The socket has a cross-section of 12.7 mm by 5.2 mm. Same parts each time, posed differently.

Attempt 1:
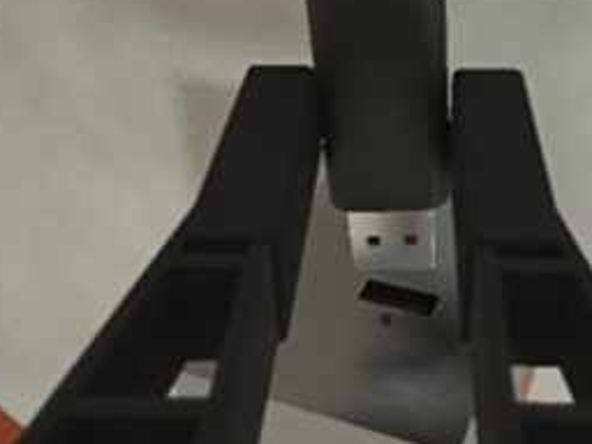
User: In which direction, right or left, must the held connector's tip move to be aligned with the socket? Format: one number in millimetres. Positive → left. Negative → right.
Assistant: -0.5
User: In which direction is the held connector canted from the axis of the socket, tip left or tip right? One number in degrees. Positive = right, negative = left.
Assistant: +2.1
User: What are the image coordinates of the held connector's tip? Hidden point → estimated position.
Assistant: [394, 260]
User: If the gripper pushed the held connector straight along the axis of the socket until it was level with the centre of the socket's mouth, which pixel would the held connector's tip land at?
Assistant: [396, 318]
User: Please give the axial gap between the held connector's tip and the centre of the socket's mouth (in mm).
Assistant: 11.6 mm

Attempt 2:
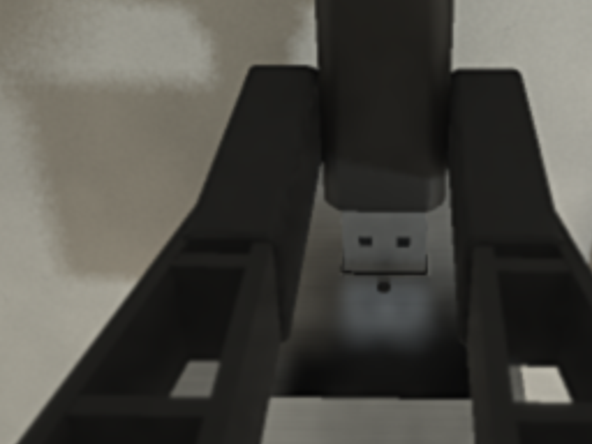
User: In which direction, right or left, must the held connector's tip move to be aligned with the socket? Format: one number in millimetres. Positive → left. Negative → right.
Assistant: 0.0
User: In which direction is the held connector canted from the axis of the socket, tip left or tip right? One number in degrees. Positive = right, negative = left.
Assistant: 0.0
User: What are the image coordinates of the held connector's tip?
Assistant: [385, 262]
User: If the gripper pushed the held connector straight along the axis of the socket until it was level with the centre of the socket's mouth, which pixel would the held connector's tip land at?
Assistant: [385, 263]
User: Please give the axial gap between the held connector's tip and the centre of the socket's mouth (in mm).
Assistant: 0.1 mm

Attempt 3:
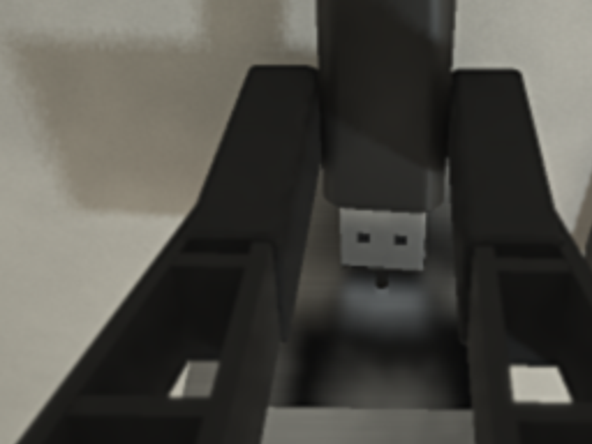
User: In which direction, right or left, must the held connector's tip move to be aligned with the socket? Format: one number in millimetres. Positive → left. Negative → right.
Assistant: 0.0
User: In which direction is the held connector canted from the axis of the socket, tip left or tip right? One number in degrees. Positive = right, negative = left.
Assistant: -1.2
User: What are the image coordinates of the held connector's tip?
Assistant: [383, 258]
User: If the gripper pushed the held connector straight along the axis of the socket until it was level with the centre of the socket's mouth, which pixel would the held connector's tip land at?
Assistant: [383, 266]
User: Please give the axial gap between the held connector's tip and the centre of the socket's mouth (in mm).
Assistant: 2.1 mm

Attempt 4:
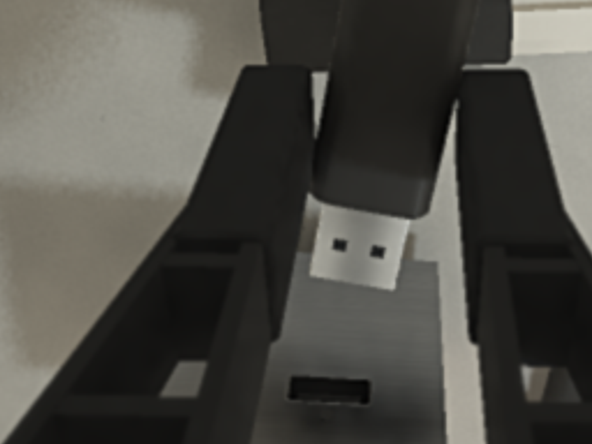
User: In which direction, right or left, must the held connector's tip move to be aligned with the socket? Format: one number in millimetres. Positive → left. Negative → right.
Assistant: +2.4
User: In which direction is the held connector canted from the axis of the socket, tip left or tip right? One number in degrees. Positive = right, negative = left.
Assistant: -7.7
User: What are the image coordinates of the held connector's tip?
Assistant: [351, 276]
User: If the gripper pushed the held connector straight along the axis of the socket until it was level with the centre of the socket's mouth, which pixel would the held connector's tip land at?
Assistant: [344, 394]
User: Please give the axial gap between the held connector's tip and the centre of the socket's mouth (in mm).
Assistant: 22.5 mm

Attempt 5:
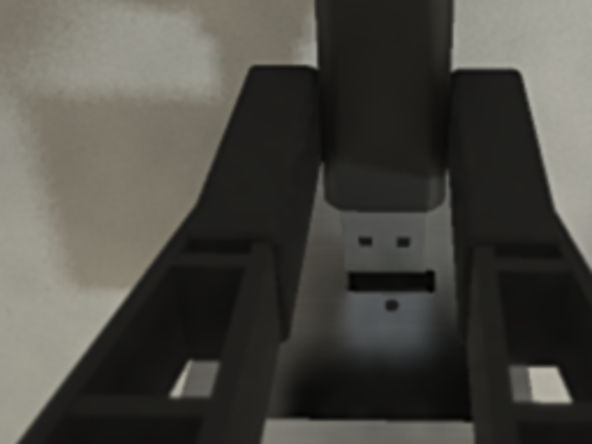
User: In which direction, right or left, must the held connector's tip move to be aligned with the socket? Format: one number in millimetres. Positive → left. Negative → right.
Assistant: -1.1
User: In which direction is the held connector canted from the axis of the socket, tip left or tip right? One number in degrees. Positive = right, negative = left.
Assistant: 0.0
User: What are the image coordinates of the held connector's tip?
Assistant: [385, 262]
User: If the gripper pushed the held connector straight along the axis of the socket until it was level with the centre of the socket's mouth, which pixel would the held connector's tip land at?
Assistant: [385, 271]
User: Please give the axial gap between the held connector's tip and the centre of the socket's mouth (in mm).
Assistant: 1.6 mm

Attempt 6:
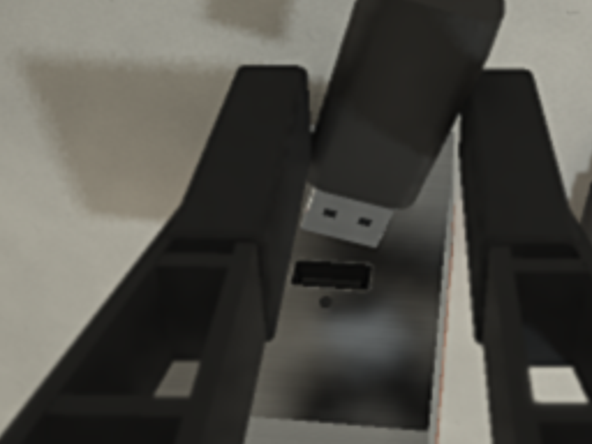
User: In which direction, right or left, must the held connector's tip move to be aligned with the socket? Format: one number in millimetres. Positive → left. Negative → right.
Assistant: +2.3
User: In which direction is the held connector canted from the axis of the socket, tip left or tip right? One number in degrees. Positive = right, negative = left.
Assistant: -17.1
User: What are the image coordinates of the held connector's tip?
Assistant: [340, 227]
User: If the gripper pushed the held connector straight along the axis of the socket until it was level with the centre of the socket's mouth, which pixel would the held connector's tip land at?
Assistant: [345, 271]
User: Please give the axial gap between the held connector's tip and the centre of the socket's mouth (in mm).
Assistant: 10.9 mm

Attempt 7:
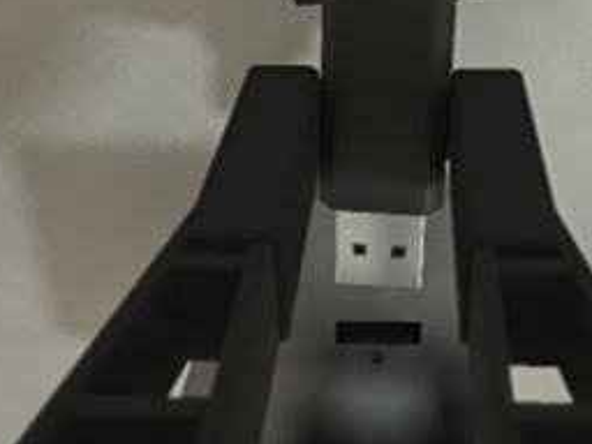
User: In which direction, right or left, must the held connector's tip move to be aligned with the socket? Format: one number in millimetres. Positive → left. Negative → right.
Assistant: +0.1
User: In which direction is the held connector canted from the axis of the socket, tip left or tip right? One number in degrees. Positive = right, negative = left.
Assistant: -2.0
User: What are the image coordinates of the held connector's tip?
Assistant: [379, 279]
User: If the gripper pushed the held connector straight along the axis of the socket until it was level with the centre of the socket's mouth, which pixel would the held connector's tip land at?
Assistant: [379, 325]
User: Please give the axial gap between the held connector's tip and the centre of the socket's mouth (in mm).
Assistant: 8.7 mm

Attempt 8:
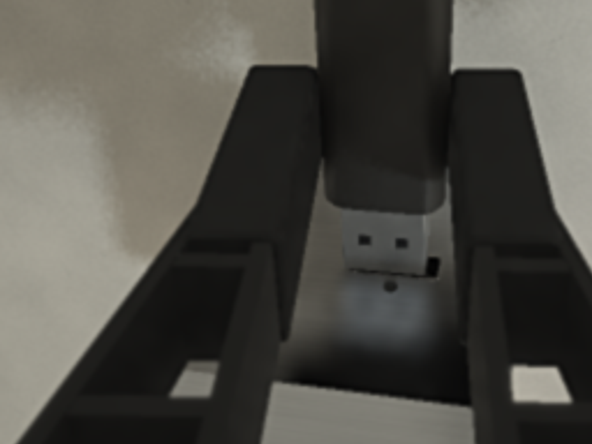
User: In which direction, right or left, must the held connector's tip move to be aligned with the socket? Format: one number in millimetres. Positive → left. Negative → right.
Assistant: -1.6
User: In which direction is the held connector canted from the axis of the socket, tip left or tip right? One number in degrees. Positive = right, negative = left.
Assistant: +0.2
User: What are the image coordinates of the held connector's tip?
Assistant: [385, 262]
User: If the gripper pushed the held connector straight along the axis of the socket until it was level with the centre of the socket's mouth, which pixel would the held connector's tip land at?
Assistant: [385, 264]
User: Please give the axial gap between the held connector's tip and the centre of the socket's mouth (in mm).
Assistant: 0.2 mm
